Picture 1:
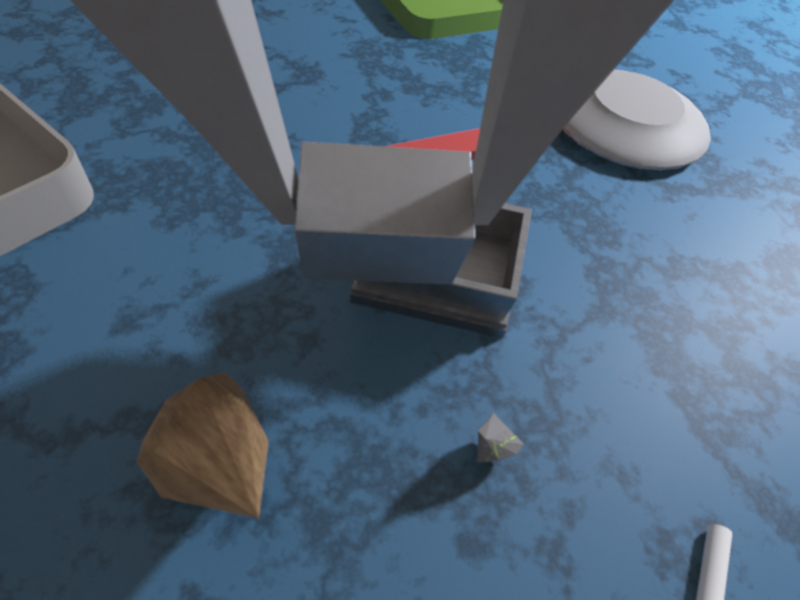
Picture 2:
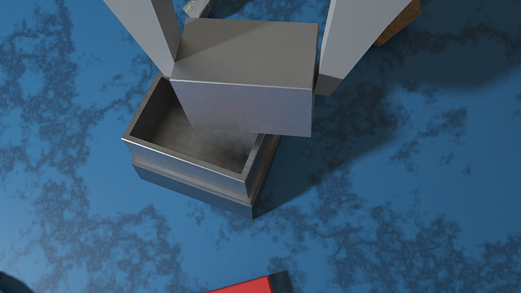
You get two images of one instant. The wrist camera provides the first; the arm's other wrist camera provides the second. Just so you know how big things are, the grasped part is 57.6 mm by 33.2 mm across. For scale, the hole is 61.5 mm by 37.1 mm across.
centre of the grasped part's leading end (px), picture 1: (379, 243)
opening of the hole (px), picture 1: (446, 234)
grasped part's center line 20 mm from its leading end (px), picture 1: (382, 219)
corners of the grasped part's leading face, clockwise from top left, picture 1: (308, 202), (449, 210), (451, 284), (303, 278)
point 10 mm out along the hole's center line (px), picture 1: (449, 222)
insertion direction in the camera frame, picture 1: [-0.04, 0.37, 0.93]
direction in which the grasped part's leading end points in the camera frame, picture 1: [-0.10, 0.34, 0.93]
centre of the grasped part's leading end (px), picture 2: (255, 103)
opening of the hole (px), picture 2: (199, 122)
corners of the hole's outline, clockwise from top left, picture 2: (161, 76), (268, 110), (241, 174), (129, 135)
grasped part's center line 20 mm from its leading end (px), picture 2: (250, 79)
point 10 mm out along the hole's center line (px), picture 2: (195, 113)
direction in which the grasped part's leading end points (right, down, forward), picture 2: [0.09, 0.44, 0.89]
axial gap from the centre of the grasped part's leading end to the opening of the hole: 9 mm
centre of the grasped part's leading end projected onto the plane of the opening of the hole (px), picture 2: (256, 112)
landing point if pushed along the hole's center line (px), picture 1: (379, 253)
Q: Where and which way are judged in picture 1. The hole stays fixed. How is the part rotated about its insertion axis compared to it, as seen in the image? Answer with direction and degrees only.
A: counterclockwise 13 degrees
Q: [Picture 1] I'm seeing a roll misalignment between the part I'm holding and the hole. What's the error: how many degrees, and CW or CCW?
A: 13° CCW
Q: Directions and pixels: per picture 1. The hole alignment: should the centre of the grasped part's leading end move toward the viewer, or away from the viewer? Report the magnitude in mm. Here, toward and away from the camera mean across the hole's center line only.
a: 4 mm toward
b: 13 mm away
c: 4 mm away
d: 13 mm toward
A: b
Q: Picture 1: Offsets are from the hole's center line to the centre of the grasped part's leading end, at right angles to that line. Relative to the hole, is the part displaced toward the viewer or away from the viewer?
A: Toward the viewer
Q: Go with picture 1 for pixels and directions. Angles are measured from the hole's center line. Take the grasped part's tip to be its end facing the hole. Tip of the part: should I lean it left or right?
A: Right.
